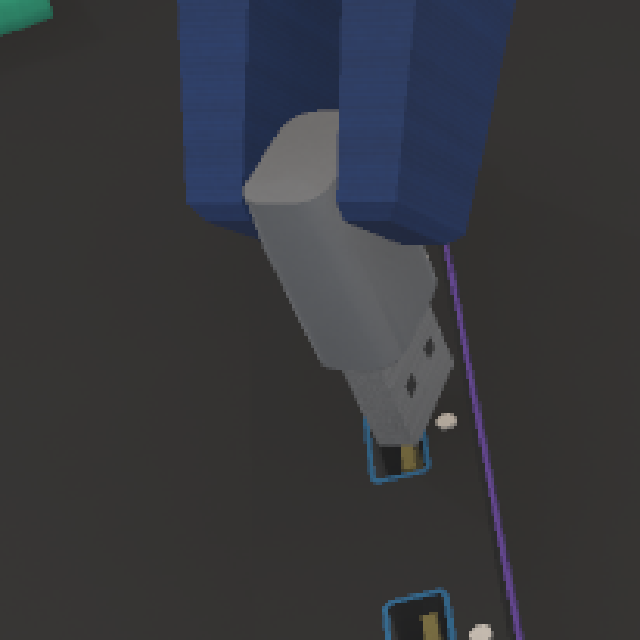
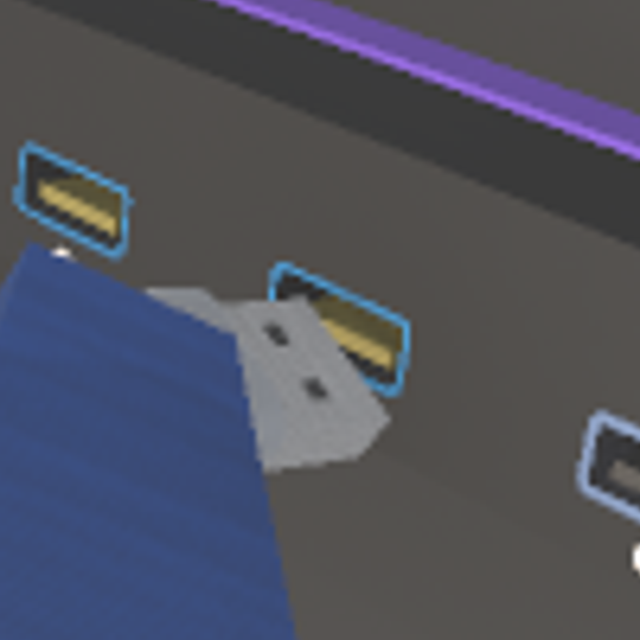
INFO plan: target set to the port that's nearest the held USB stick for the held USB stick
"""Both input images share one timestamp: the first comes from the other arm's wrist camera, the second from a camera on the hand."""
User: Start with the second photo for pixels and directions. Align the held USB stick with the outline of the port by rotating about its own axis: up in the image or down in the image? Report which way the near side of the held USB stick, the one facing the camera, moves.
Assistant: up
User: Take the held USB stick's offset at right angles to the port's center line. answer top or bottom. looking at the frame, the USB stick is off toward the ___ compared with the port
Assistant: bottom
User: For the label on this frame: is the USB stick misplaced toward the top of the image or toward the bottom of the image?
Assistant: Bottom
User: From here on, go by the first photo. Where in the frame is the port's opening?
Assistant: (395, 434)
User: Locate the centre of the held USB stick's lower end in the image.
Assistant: (417, 404)
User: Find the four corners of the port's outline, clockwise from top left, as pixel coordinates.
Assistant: (366, 400), (414, 390), (425, 469), (375, 480)
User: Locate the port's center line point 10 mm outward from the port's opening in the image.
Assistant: (375, 360)
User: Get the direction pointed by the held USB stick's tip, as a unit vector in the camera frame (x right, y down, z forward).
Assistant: [0.20, 0.72, 0.67]
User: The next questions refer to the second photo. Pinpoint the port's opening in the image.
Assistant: (336, 327)
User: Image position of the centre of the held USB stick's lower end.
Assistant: (333, 376)
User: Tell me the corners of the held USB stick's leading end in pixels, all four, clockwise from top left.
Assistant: (306, 296), (393, 418), (360, 458), (275, 336)
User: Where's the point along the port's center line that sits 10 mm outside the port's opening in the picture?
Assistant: (243, 354)
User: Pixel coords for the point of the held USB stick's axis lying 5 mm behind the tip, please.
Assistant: (286, 381)
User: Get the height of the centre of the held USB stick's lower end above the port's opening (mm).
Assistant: 1.8
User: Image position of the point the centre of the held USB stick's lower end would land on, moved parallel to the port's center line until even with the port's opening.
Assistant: (348, 371)
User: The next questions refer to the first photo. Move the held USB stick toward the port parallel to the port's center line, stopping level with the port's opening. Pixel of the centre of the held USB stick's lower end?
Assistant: (420, 416)
